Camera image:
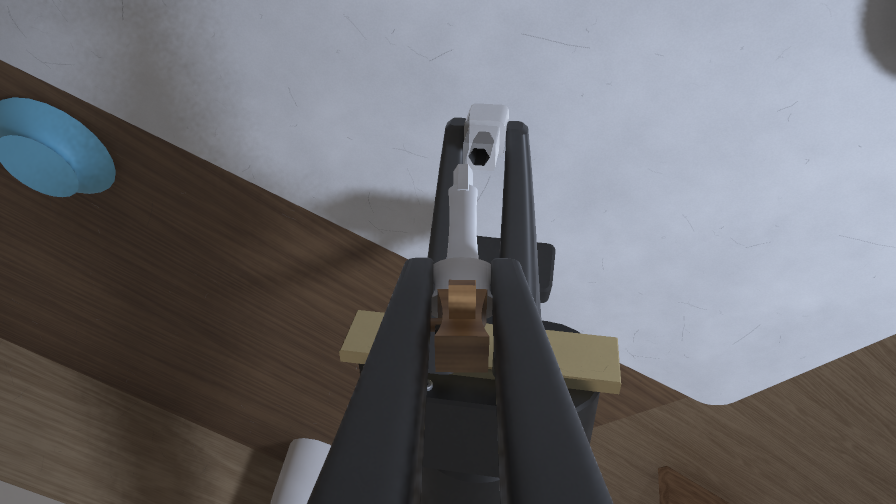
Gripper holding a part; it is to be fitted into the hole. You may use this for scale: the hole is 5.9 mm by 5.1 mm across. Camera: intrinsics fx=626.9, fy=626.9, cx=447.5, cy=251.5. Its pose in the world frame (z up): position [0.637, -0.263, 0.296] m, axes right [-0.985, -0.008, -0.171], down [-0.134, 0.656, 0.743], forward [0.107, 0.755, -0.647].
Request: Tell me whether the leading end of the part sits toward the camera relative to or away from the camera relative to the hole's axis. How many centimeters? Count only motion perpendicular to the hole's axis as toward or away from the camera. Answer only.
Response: away, 0.29 cm

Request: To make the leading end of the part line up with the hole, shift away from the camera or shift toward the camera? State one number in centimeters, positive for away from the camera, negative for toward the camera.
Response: -0.29

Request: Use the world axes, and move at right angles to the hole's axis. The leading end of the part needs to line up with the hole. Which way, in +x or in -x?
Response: -x

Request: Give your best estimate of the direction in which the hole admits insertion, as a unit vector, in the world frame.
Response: [0.00, 0.23, -0.97]

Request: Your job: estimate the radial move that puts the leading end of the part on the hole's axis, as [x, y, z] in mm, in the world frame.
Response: [-3.5, -2.3, -0.5]

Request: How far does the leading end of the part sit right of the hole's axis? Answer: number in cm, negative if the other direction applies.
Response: -0.30

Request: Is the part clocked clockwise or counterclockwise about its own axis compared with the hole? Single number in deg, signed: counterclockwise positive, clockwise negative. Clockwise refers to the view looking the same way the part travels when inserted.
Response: 0

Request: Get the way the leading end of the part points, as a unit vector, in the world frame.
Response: [0.14, 0.24, -0.96]
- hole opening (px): [479, 157]
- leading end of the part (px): [463, 170]
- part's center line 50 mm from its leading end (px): [462, 288]
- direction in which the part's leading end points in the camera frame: [0.02, -0.58, 0.82]

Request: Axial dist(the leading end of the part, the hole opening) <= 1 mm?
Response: no
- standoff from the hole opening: 0.45 cm
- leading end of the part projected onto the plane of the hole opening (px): [465, 163]
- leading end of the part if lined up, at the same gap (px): [476, 164]
